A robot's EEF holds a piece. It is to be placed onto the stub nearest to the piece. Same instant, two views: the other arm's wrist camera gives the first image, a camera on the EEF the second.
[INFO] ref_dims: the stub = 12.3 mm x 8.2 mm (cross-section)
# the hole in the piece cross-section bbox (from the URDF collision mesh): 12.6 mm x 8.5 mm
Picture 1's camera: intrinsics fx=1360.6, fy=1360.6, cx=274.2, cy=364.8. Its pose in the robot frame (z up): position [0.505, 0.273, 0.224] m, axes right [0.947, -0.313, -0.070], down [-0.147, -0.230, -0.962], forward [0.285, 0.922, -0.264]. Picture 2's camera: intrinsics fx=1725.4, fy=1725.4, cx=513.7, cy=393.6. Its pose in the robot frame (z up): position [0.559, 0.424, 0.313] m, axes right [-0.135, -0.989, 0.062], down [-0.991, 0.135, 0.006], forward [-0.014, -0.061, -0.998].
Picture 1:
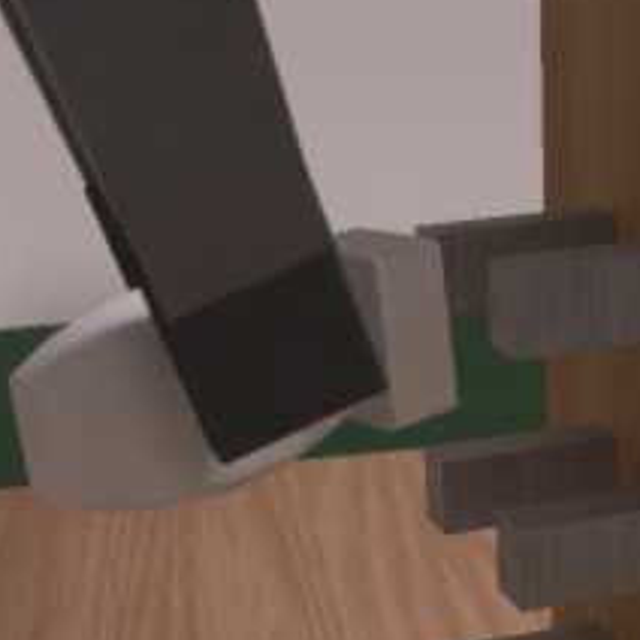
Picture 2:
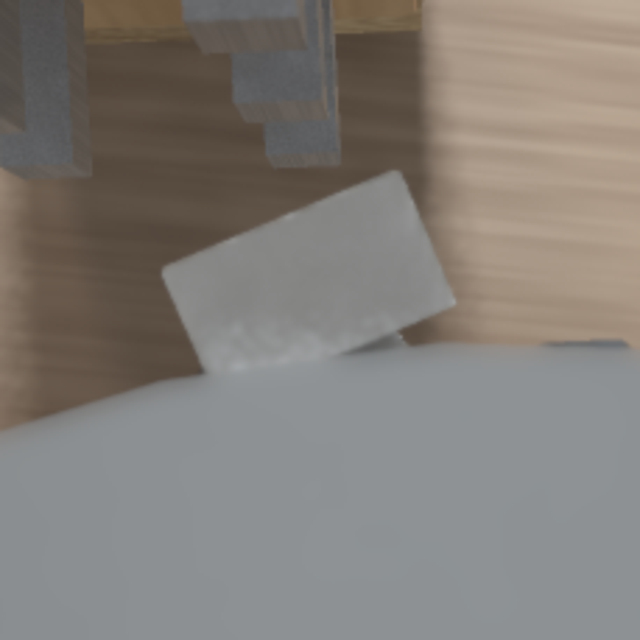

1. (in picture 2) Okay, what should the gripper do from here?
Tilt the piece's back end 21° to the left and 3° toward the viewer, pivoting on its leading end. Move the piece 2.1 mm to the left and 1.5 mm away from the viewer. Then guide it straight on.
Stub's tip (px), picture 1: [501, 308]
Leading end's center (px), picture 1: [404, 315]
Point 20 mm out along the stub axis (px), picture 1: [357, 327]
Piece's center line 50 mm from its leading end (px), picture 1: [55, 432]
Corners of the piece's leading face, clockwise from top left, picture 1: [352, 226], [441, 238], [459, 409], [372, 383]
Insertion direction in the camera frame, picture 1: [0.97, -0.13, 0.21]
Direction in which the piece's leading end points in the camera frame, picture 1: [0.82, -0.28, 0.50]
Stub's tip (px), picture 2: [248, 36]
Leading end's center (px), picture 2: [286, 221]
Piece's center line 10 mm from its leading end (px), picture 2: [339, 343]
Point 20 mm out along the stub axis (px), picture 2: [262, 300]
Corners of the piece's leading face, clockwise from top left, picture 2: [157, 269], [399, 167], [395, 180], [191, 266]
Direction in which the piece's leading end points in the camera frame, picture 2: [-0.39, -0.91, -0.11]
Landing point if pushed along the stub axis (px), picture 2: [276, 31]
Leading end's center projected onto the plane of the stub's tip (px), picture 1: [507, 302]
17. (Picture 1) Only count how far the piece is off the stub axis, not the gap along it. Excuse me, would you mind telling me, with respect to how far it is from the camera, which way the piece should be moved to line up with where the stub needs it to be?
Farther from the camera
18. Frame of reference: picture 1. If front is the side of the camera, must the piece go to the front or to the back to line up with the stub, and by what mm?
To the back, 2.5 mm.
